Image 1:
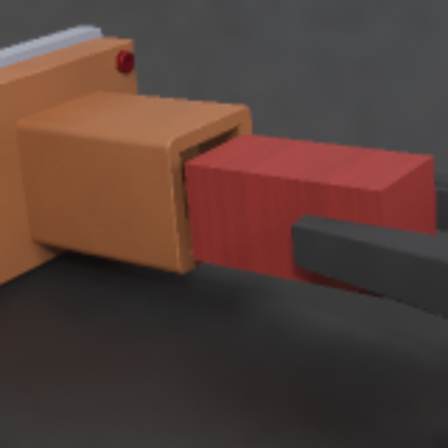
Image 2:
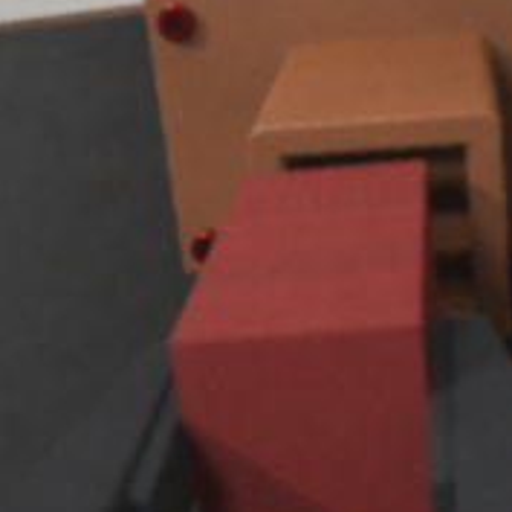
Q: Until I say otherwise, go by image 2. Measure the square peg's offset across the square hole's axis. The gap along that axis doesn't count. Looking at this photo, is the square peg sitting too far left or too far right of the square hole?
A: It's sitting too far left.
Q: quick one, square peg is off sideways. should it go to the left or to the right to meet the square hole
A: to the right
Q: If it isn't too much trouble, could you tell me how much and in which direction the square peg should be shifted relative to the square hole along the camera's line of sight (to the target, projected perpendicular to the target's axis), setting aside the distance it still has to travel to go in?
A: 0.8 mm toward the camera
